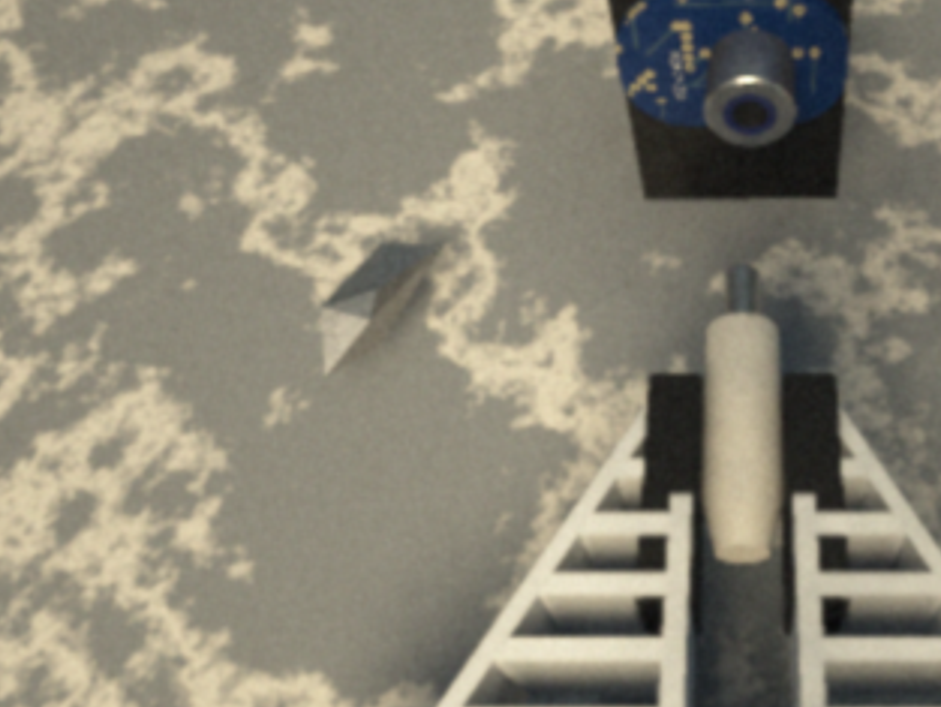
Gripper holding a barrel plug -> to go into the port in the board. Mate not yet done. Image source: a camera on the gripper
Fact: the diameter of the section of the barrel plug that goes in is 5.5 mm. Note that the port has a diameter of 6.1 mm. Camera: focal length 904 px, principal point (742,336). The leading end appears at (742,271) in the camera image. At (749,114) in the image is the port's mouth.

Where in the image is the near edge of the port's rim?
(750,100)

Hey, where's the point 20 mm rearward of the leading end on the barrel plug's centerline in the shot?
(742,388)

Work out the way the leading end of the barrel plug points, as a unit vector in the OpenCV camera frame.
[0.00, -0.85, 0.53]

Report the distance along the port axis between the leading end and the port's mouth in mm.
31 mm

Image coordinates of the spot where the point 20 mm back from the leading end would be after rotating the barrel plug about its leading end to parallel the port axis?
(739,388)

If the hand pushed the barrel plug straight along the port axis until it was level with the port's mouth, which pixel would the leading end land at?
(746,125)

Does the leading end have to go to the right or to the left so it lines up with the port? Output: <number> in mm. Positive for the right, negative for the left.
1

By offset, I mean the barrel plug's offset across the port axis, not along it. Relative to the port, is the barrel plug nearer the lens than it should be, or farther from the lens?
Farther

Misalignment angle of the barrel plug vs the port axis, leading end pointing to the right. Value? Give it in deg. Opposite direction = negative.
-1
